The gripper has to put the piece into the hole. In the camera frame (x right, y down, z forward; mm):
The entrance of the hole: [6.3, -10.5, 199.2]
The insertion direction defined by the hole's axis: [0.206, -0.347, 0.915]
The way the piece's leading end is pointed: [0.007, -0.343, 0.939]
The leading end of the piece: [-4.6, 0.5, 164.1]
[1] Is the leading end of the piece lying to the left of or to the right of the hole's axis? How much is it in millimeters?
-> Left, 3.2 mm
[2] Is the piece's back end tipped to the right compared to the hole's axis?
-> Yes
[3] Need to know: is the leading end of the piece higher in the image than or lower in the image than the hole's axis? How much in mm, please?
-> Higher, 2.1 mm
